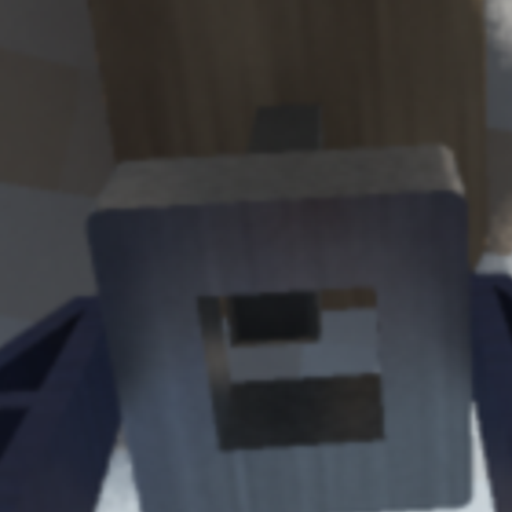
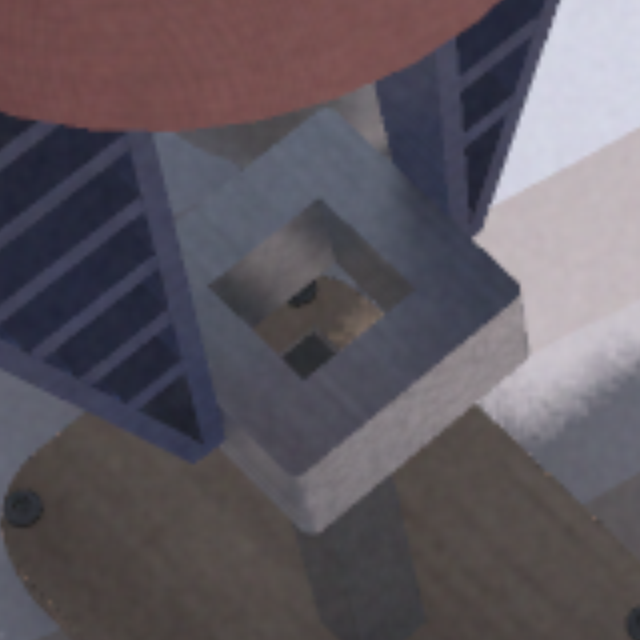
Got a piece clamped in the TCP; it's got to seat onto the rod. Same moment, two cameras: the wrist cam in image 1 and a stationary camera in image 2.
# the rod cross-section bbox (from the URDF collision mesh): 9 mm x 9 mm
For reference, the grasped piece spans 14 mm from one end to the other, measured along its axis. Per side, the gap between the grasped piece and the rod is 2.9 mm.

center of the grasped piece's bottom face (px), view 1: x=298, y=308
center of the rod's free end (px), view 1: x=270, y=307
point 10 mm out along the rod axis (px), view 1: x=265, y=351
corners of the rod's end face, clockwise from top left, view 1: x=229, y=275, x=303, y=271, x=310, y=338, x=238, y=342
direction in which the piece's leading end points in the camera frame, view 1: [-0.08, -0.49, 0.87]
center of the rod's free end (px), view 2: x=309, y=374
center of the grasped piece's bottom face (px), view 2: x=327, y=351
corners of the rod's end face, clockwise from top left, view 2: x=261, y=373, x=313, y=331, x=357, y=375, x=305, y=417
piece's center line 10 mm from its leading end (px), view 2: x=316, y=305
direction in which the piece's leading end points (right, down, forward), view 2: [0.00, 0.46, 0.89]
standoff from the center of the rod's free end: 1 mm
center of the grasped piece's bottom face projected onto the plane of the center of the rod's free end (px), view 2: x=328, y=356
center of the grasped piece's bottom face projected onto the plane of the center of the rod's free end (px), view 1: x=299, y=304
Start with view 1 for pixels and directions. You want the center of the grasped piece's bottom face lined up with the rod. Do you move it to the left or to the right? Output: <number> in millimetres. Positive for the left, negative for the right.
3
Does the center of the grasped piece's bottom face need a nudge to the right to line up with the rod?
no
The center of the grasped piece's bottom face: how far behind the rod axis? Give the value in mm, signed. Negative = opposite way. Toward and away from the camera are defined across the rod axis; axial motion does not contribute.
-1
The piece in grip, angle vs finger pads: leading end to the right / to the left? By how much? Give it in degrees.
0°
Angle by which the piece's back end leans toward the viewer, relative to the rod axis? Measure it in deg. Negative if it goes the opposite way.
0
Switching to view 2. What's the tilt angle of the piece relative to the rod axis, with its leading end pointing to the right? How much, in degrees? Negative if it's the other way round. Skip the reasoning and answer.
0
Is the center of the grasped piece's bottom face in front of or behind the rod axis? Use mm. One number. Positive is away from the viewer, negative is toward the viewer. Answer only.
1
